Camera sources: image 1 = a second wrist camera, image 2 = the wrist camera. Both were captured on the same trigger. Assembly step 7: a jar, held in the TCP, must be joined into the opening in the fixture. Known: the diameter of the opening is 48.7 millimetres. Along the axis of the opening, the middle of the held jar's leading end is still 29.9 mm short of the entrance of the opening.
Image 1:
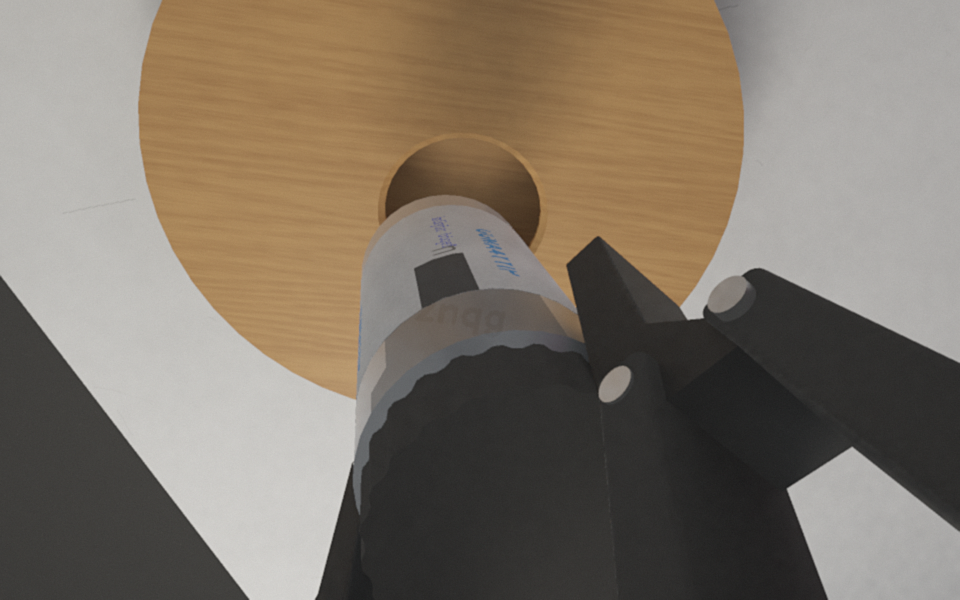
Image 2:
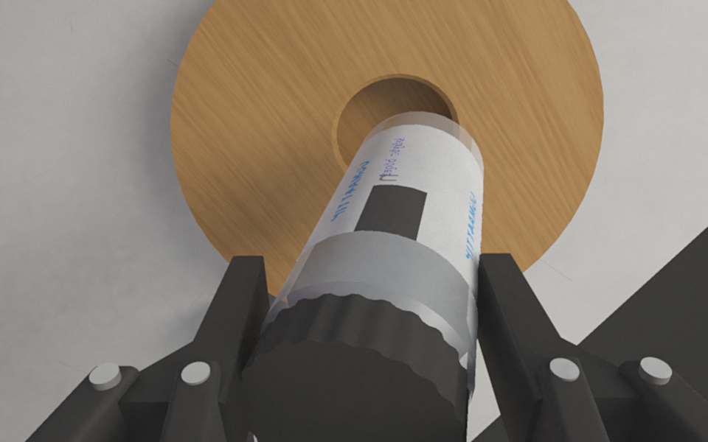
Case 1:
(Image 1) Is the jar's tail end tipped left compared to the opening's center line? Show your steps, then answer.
Leading end at (444, 274)
50 mm back along its center line: (468, 348)
If it were straight, that would be at (435, 387)
The difference has a component of 30.7 px right
At about 4.74 px/mm, that's 30.7 / 4.74 = 6.5 mm
Its tail end leans asin(6.5 / 50) = 7° that way, so its leading end points left
Final answer: no

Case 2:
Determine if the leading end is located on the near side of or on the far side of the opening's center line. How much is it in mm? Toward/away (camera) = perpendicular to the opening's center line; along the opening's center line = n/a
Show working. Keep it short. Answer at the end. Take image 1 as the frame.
Image 1: leading end at (444, 274), opening at (462, 216)
Image 2: leading end at (419, 169), opening at (395, 138)
Let g be the gap along the axis, d the offset away from image 1's camera, and s the offset to the right in image 1
s ≈ -4.3 mm
In image 1 it looks 16.3 mm out along the axis: 0.4 g + 0.91 d + 0.02 s = 16.3
In image 2 it looks 12.9 mm out along the axis: 0.37 g - 0.39 d - 0.84 s = 12.9
Solving: g = 30.1 mm, d = 4.8 mm
Final answer: far side, 4.8 mm

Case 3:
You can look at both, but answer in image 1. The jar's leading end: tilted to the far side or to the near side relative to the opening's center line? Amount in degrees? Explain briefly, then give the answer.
Leading end at (444, 274)
50 mm back along its center line: (468, 348)
If it were straight, that would be at (435, 387)
The difference has a component of 37.3 px to the near side
At about 3.83 px/mm, that's 37.3 / 3.83 = 9.7 mm
Its tail end leans asin(9.7 / 50) = 11° that way, so its leading end points to the far side
Final answer: far side, 11°

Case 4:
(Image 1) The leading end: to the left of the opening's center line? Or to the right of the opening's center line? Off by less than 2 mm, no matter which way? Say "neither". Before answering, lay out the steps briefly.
Leading end at (444, 274), opening at (462, 216)
Gap along the axis ≈ 29.9 mm
Pushed straight in, it lands at (448, 229)
Its miss has a component of 13.7 px left
Scale that way ≈ 3.21 px/mm
Offset = 13.7 / 3.21 = 4.3 mm
Final answer: left
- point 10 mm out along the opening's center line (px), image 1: (462, 229)
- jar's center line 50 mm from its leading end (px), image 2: (397, 246)
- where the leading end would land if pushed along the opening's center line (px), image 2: (410, 139)

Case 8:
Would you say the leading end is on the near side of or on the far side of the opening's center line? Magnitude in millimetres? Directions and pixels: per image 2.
far side, 2.1 mm

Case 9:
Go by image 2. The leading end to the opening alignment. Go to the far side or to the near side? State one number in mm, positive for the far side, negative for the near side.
-2.1
